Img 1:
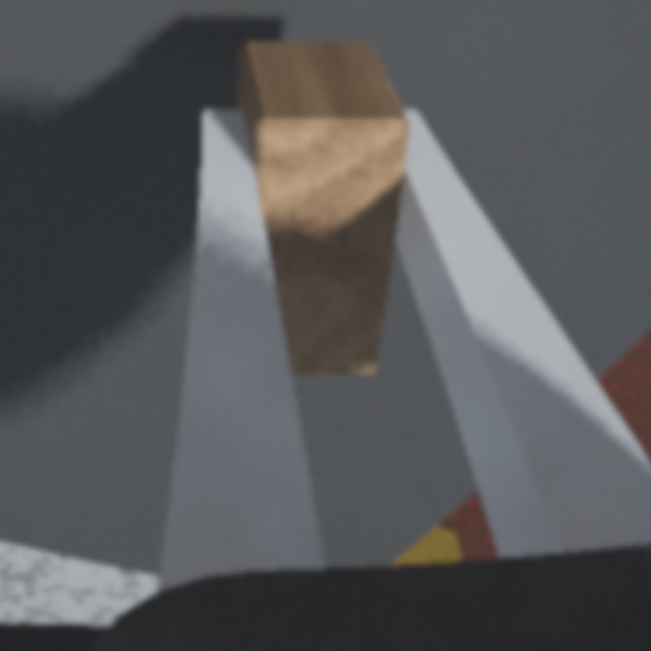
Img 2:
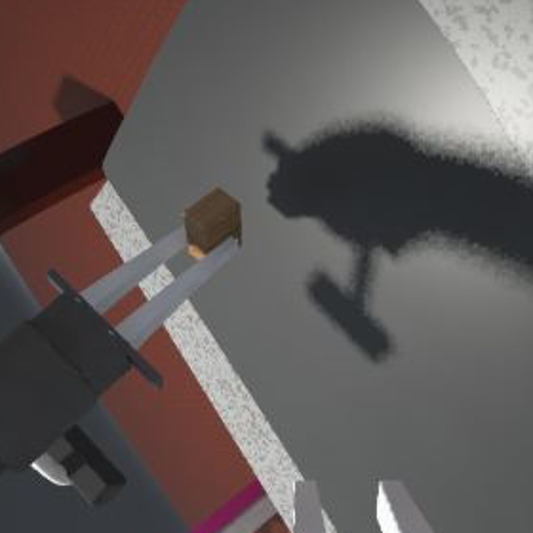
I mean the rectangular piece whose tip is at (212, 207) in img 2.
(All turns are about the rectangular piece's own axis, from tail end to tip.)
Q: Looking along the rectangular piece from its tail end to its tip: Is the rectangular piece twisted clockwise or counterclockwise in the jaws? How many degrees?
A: 0°
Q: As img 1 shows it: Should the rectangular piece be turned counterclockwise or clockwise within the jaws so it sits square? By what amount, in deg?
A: 0°
